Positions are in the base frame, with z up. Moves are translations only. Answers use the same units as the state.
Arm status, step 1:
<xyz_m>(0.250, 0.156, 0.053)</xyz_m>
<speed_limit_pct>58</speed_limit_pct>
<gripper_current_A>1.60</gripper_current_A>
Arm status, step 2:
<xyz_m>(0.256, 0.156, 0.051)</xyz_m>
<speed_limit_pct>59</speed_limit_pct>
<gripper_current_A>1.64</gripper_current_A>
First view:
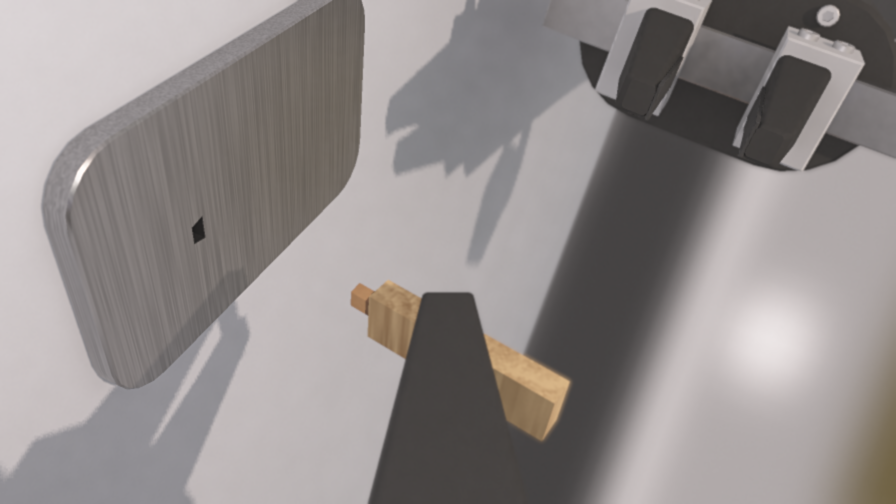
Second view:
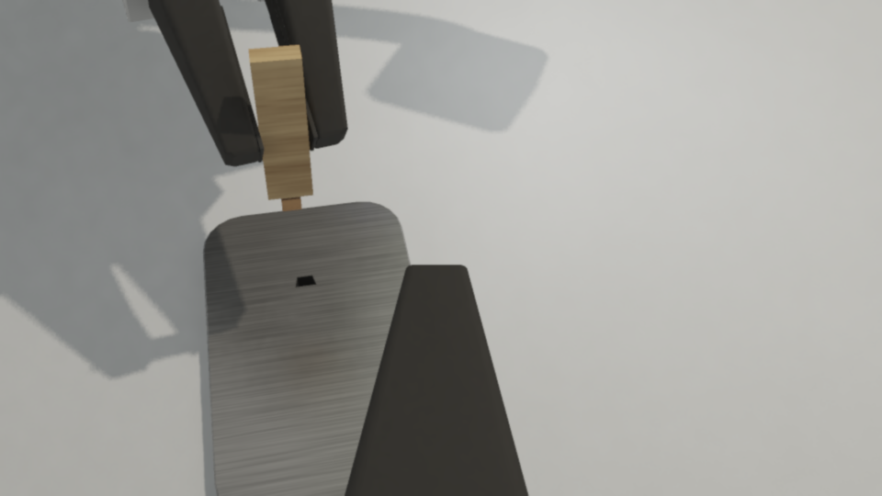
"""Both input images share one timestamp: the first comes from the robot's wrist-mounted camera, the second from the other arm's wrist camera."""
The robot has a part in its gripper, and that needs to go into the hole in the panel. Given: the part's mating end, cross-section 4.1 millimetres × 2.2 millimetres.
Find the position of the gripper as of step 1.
(0.250, 0.156, 0.053)
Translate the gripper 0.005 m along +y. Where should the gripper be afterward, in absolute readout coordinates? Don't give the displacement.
(0.256, 0.161, 0.051)
